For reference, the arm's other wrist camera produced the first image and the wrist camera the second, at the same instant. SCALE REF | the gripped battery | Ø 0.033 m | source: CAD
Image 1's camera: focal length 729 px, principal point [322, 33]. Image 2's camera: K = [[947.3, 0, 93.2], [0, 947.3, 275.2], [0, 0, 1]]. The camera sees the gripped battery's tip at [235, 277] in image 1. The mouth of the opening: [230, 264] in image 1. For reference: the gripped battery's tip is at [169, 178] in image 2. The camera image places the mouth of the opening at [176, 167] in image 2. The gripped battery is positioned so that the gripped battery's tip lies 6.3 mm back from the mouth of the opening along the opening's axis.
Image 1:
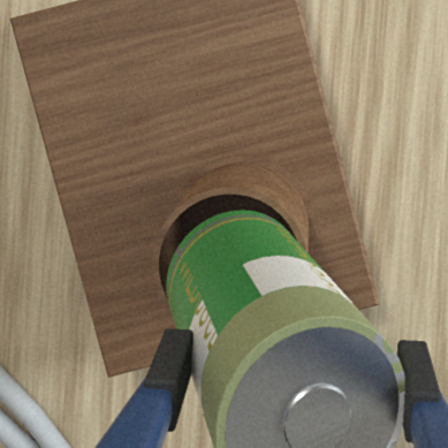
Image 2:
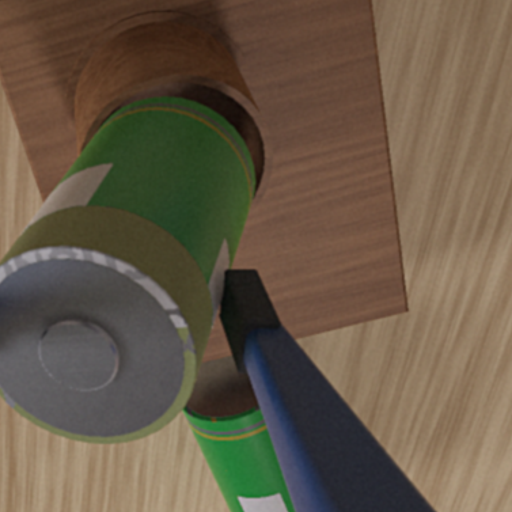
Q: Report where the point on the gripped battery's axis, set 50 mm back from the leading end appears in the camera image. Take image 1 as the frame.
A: [296, 382]

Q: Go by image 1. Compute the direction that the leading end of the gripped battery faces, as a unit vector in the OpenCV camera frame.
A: [-0.33, -0.06, 0.94]

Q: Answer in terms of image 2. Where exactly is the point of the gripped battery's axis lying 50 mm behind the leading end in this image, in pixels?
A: [100, 311]

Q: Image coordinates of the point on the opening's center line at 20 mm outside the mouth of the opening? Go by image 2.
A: [188, 216]

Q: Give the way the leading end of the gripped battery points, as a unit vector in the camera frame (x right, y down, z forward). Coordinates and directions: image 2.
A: [0.27, -0.49, 0.83]

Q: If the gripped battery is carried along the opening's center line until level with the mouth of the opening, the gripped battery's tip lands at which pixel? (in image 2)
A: [166, 163]

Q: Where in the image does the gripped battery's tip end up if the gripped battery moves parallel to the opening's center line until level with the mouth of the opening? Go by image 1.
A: [238, 268]

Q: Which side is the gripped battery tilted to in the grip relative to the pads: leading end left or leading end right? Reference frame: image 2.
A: right

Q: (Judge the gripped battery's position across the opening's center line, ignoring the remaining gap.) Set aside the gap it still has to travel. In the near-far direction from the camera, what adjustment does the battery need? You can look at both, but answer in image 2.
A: Move it farther from the camera.

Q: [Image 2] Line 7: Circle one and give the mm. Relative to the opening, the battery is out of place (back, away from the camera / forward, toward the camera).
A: Forward, toward the camera, 1 mm

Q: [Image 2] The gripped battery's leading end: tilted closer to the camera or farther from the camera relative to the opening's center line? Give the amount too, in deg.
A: farther, 7 degrees
